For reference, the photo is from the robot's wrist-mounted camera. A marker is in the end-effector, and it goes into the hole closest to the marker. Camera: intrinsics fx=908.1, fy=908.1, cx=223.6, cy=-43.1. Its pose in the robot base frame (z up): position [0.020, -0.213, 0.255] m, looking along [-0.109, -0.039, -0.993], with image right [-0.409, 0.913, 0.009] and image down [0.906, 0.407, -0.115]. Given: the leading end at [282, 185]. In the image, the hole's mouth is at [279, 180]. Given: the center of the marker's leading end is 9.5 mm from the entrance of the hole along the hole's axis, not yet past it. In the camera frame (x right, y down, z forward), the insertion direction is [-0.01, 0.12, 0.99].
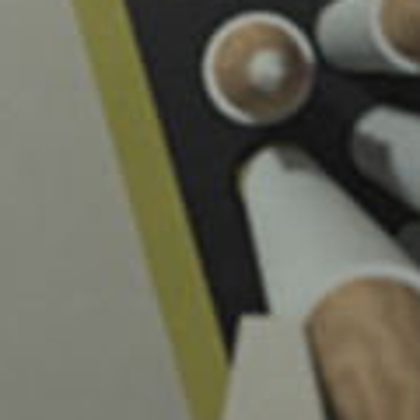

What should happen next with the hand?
It's lined up and straight, so guide it straight in.

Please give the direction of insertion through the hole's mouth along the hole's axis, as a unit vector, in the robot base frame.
[0.00, 0.00, -1.00]

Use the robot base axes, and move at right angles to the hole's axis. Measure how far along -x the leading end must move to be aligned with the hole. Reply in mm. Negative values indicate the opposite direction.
-0.1

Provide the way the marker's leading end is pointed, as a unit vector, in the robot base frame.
[0.00, 0.00, -1.00]

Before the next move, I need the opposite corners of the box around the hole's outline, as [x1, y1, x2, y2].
[239, 140, 319, 221]

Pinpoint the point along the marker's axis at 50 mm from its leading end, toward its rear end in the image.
[306, 229]

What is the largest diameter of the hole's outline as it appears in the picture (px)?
82 px

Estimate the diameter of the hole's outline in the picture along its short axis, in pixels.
79 px

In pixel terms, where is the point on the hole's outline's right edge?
[319, 180]

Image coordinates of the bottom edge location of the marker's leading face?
[282, 220]

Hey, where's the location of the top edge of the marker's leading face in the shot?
[282, 151]

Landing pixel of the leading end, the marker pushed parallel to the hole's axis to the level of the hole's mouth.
[279, 179]

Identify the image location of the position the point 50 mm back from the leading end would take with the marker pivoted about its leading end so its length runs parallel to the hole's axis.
[306, 229]
